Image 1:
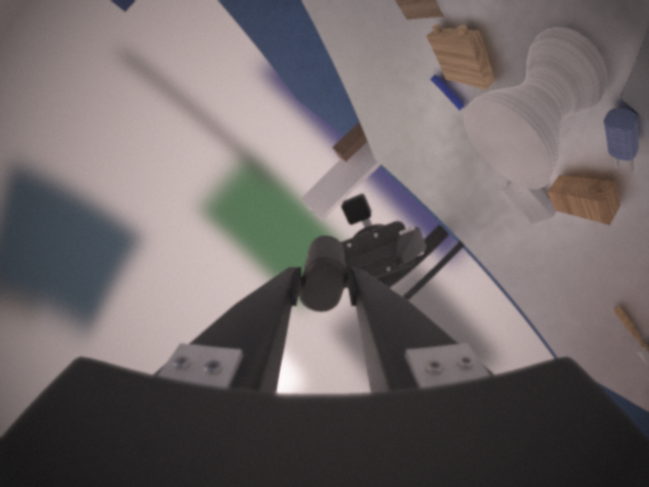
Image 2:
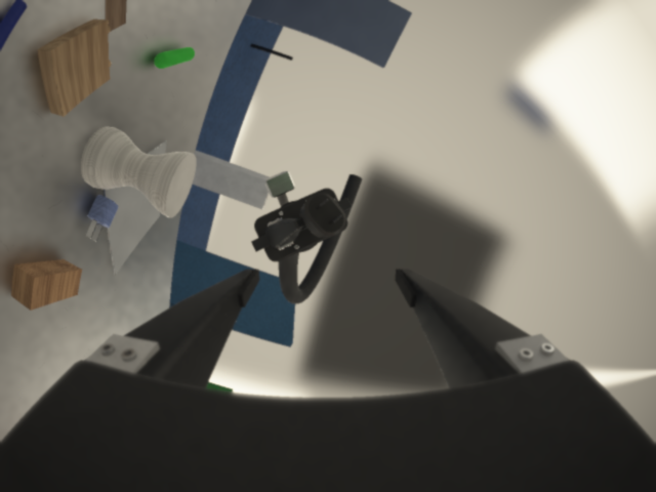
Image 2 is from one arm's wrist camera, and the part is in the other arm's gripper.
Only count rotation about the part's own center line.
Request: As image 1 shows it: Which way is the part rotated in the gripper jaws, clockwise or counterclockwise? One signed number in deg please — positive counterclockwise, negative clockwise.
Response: -15
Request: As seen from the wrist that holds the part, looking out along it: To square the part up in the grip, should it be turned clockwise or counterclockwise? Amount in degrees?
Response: 15 degrees counterclockwise
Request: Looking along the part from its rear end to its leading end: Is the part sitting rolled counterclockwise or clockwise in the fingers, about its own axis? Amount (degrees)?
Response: 15 degrees clockwise
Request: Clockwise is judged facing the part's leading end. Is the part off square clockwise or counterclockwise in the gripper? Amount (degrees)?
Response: 15 degrees counterclockwise
